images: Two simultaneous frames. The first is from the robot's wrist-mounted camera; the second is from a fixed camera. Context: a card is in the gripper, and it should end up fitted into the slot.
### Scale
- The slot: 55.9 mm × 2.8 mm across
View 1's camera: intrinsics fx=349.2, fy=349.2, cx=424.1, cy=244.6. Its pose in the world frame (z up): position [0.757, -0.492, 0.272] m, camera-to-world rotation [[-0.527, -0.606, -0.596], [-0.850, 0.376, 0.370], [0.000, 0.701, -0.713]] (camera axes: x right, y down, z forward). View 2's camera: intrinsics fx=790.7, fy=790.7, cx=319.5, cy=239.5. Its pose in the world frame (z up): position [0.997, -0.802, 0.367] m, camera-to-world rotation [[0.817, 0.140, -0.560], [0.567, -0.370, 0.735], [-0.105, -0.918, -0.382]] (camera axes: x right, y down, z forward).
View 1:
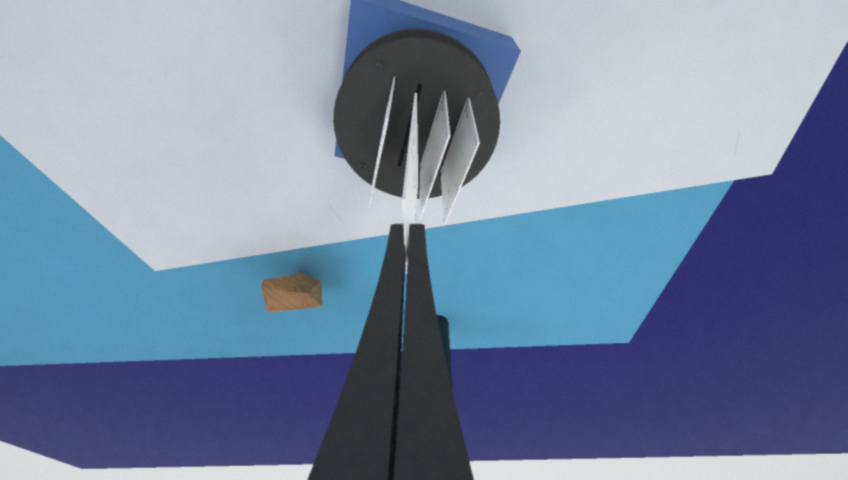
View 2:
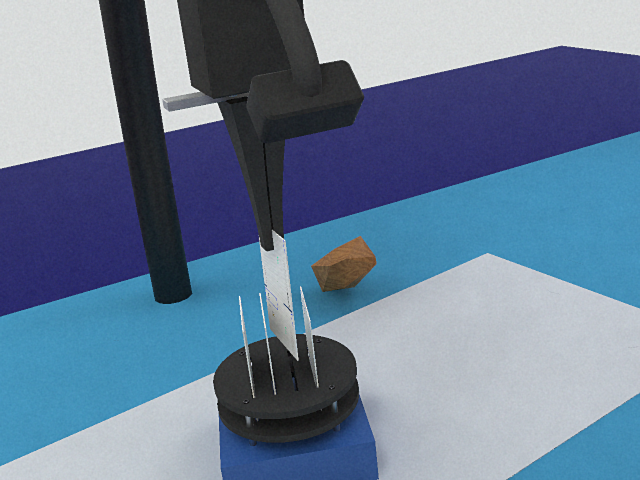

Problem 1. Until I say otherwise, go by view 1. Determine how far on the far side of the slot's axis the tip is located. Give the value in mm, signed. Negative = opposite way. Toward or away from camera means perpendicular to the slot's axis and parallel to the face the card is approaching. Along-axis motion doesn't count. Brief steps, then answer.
View 1: tip at (416, 141), slot at (408, 128)
View 2: tip at (283, 344), slot at (292, 369)
Let g be the gap along the axis, d the offset away from view 1's camera, and s the offset to the right in view 1
s ≈ 5.0 mm
In view 1 it looks 6.3 mm out along the axis: 0.44 g + 0.9 d - 0.02 s = 6.3
In view 2 it looks 18.5 mm out along the axis: 0.85 g + 0.51 d - 0.12 s = 18.5
Solving: g = 25.8 mm, d = -5.5 mm
=> -5.5
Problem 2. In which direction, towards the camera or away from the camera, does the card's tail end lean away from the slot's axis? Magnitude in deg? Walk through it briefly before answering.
If it were straight, the card would be seen about 28° from end-on
It's seen about 30° from end-on
Its tail end leans 30 - 28 = 2° away from the camera, so its tip points towards the camera
=> away, 2 deg
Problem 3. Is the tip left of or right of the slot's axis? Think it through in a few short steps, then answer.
Tip at (416, 141), slot at (408, 128)
Gap along the axis ≈ 25.5 mm
Pushed straight in, it lands at (417, 121)
Its miss has a component of 8.1 px right
Scale that way ≈ 1.63 px/mm
Offset = 8.1 / 1.63 = 5.0 mm
=> right
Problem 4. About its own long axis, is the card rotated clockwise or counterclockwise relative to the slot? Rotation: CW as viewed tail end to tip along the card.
counterclockwise
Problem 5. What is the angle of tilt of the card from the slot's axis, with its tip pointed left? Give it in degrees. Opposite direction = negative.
-2
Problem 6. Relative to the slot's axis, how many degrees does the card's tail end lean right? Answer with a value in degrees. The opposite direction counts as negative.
-2
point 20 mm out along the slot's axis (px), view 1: (407, 144)
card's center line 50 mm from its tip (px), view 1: (411, 197)
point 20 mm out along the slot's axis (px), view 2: (289, 345)
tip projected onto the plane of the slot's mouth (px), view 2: (288, 375)
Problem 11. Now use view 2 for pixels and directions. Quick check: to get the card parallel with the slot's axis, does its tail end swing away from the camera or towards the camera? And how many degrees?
towards, 2 deg
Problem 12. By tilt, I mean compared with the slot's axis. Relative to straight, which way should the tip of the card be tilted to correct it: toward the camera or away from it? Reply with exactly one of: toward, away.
away
